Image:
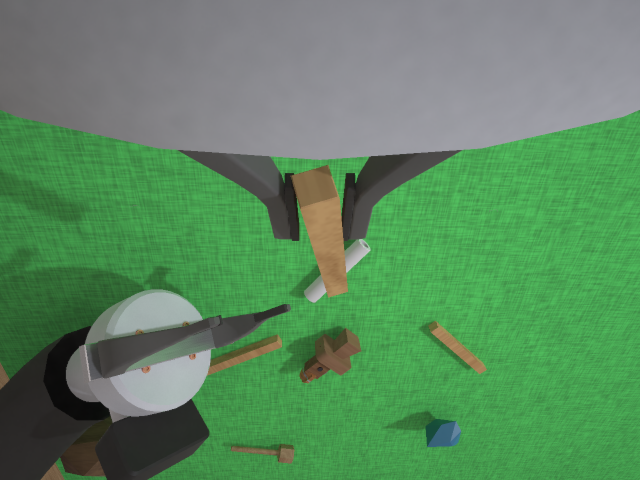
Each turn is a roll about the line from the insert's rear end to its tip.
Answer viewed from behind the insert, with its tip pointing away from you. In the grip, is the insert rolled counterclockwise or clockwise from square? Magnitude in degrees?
counterclockwise, 16°

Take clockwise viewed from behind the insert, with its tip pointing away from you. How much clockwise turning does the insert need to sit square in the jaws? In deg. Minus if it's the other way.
16

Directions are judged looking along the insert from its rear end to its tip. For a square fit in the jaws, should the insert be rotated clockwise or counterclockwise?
clockwise

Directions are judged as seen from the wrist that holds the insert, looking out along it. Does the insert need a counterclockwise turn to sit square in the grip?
no
